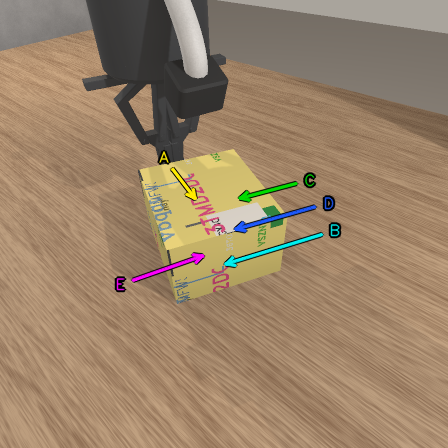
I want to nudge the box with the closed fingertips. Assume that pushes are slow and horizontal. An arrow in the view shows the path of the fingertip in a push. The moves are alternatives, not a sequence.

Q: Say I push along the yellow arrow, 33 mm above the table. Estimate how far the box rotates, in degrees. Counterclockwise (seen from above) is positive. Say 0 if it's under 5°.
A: 0

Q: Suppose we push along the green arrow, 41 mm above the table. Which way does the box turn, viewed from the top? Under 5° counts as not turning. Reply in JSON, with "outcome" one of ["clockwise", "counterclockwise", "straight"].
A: {"outcome": "straight"}
